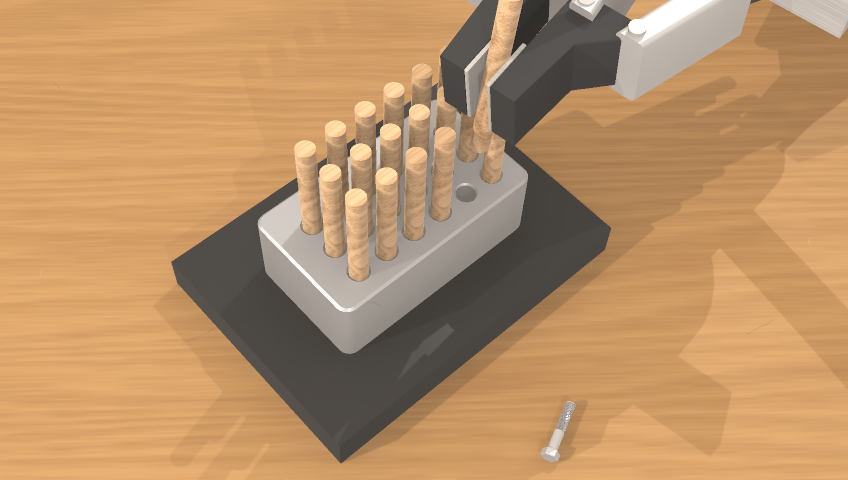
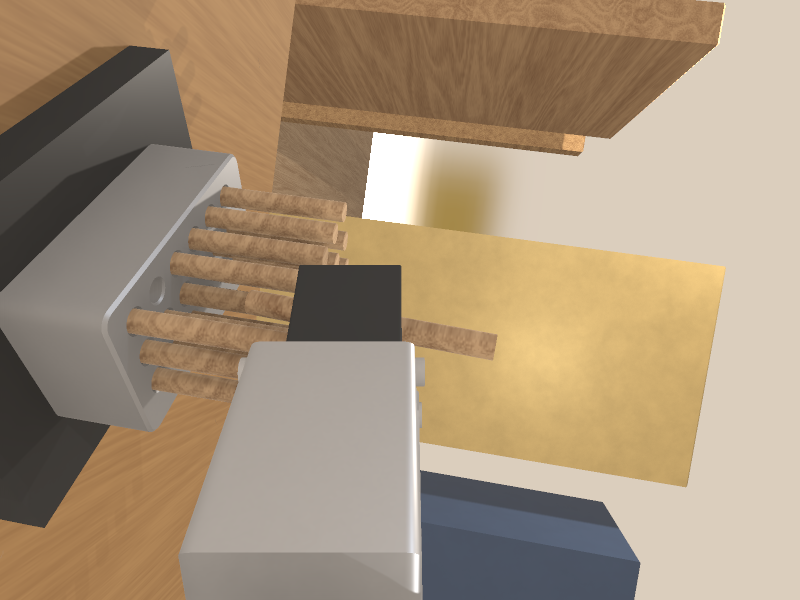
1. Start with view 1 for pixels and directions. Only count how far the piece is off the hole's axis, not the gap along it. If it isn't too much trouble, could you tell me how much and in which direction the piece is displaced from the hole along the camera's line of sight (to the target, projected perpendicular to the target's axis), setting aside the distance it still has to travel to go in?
0.6 mm toward the camera

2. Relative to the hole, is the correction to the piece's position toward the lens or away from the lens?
Away from the lens

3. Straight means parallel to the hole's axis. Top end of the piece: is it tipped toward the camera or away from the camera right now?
away

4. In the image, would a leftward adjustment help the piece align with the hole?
Yes

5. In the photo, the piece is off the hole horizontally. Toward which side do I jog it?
The left side

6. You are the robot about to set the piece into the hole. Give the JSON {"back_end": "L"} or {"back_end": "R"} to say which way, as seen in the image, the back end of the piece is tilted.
{"back_end": "R"}

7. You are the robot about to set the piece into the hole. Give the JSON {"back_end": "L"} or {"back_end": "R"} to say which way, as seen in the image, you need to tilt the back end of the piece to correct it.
{"back_end": "L"}

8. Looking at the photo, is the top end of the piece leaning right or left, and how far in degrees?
Right, 4°
